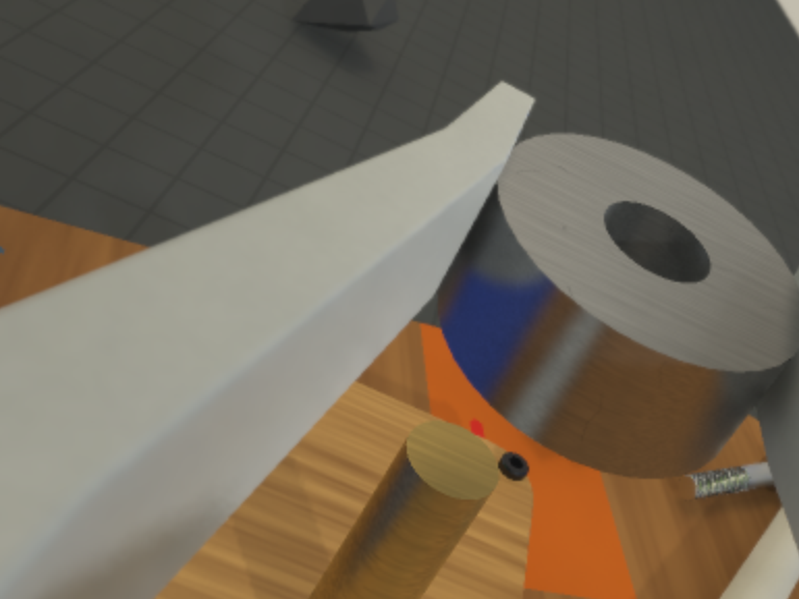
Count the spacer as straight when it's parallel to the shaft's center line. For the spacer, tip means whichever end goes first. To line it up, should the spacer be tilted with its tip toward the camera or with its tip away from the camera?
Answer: Tilt it 5° with its tip toward the camera.
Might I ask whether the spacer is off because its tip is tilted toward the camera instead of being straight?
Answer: No
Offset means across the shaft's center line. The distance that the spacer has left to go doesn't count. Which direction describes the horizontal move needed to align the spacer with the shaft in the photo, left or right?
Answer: Left
